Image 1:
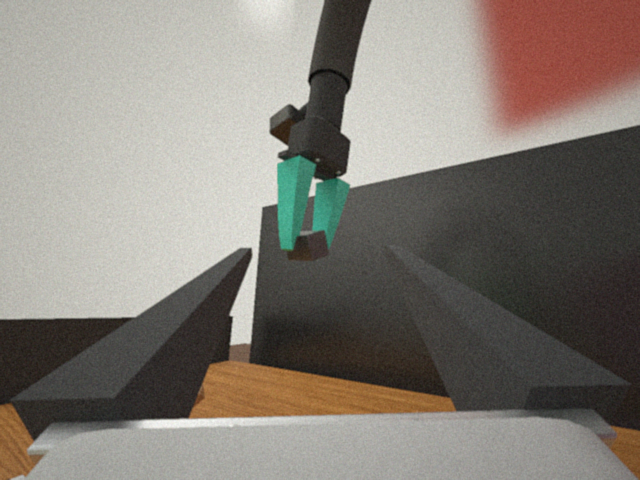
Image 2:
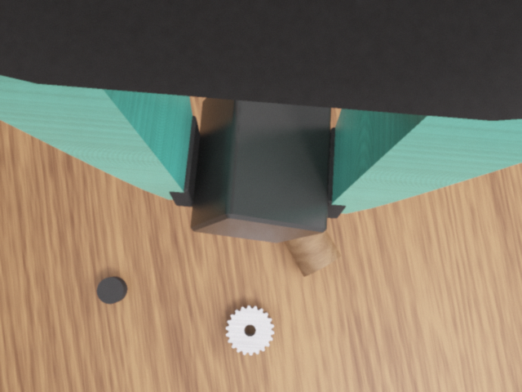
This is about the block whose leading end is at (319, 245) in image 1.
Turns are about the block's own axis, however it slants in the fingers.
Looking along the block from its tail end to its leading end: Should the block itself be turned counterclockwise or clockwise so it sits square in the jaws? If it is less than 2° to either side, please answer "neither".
Counterclockwise
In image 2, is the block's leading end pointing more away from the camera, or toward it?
Away
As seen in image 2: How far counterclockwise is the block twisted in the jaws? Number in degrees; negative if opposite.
-24.6
